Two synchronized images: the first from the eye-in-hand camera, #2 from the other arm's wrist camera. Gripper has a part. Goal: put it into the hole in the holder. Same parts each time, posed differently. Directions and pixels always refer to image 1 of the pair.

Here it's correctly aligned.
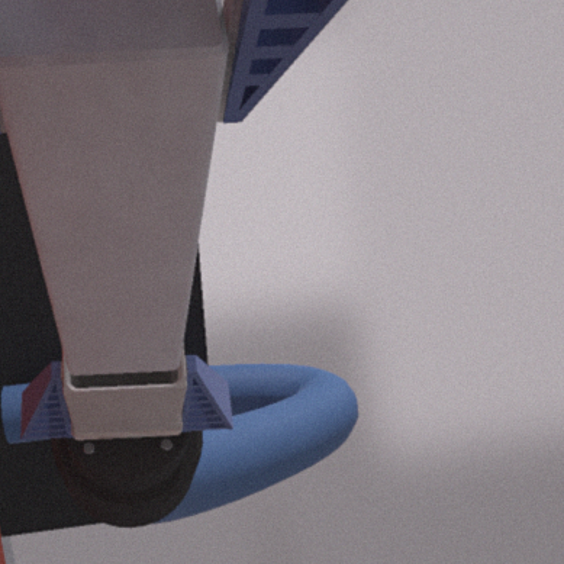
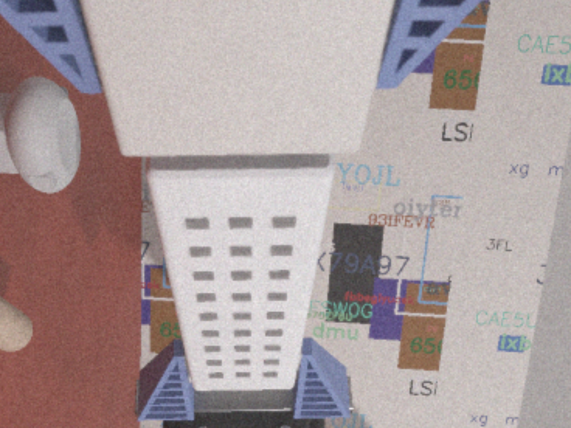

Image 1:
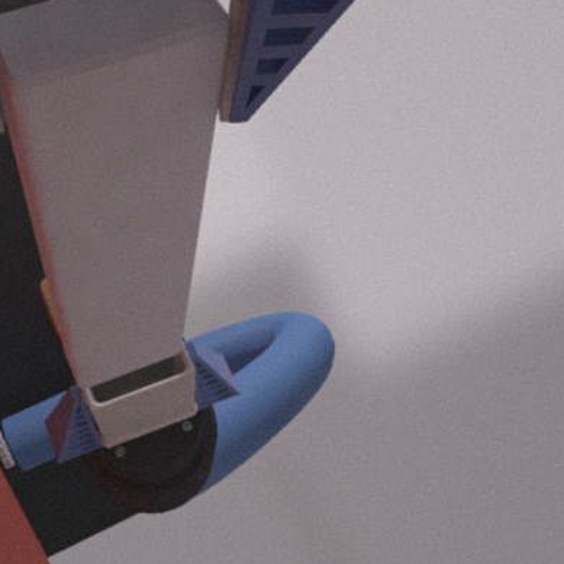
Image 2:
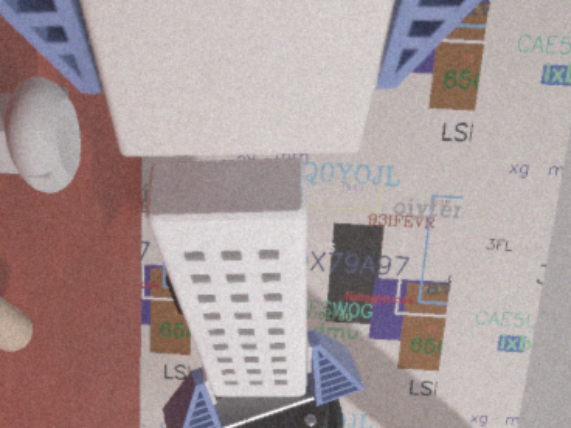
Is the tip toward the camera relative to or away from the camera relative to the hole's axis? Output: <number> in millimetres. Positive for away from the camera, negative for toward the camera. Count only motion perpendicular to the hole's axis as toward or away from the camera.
-5.9

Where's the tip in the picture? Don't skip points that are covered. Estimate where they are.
(123, 350)
